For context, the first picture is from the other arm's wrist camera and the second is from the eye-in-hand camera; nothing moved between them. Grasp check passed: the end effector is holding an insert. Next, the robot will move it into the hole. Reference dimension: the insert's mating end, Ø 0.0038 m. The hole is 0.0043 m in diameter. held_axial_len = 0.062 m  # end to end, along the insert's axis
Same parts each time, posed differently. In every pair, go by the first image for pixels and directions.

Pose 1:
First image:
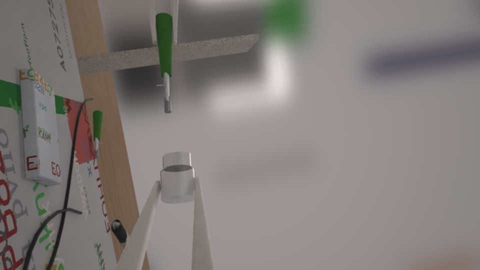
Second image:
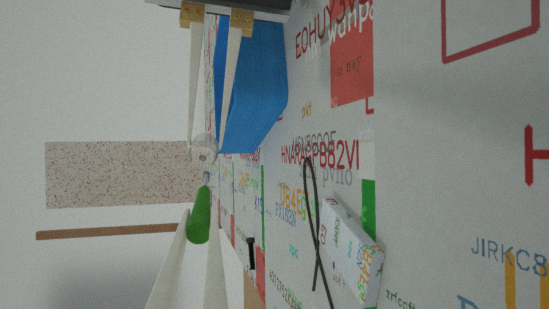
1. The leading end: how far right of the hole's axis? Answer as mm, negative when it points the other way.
-4
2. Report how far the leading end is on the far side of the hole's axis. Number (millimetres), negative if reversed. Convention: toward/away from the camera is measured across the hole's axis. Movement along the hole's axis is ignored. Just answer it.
0
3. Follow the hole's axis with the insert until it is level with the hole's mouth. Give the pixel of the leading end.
(170, 156)
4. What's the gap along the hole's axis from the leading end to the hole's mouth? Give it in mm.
25 mm

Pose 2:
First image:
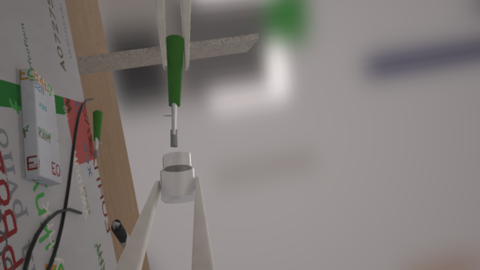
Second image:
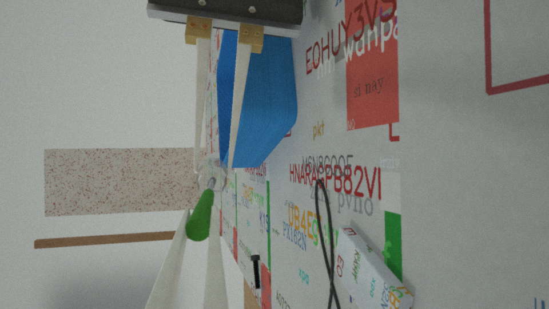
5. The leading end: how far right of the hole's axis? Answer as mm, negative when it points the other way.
-1
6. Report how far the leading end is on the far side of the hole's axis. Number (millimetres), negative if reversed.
-5
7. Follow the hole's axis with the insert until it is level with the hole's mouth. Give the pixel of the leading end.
(174, 153)
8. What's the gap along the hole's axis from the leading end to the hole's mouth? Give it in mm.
4 mm

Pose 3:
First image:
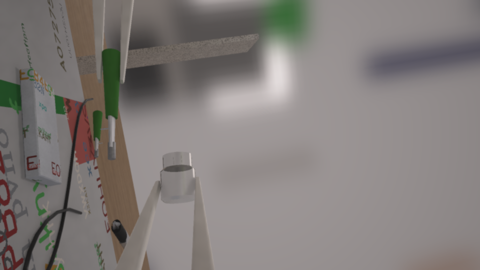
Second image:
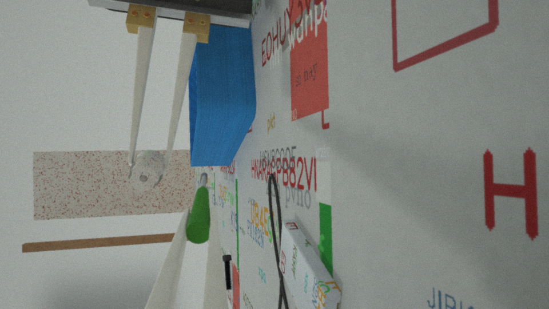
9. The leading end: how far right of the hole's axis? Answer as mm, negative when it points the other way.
-33
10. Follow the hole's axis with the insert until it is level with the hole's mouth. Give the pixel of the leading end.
(111, 159)
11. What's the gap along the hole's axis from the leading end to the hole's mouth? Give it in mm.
0 mm
